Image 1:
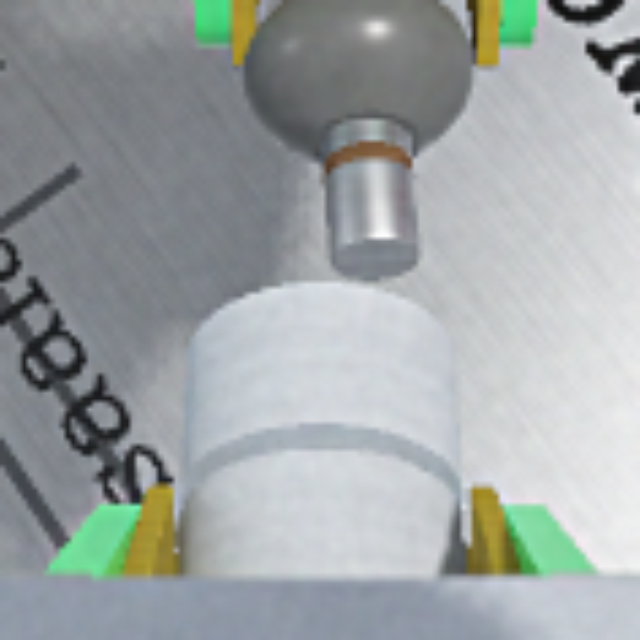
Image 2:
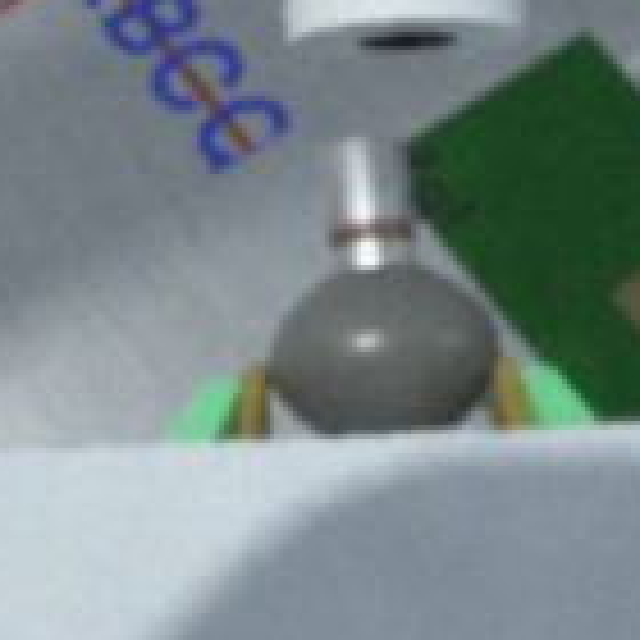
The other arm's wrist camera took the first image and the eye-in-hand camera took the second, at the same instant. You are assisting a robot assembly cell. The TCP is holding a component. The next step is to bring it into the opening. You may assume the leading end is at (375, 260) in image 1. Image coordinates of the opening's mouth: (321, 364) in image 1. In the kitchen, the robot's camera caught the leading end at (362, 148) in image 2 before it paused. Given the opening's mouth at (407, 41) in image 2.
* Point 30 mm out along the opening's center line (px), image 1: (321, 68)
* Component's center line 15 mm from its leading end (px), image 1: (361, 96)
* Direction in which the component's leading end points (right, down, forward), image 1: [0.06, 0.92, -0.38]
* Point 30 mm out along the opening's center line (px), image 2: (423, 405)
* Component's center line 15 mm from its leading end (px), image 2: (381, 329)
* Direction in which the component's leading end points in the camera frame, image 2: [-0.11, -0.98, 0.14]
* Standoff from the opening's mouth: 8.8 mm
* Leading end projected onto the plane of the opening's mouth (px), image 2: (357, 40)
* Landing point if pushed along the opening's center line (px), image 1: (377, 356)

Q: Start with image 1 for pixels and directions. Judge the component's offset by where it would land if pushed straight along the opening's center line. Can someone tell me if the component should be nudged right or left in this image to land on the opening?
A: It should be nudged left.

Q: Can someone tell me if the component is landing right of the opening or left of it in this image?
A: It's landing right of it.

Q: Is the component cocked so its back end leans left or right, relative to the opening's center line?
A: Left

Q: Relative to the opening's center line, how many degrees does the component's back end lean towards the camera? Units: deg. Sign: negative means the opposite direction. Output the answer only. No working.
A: 9
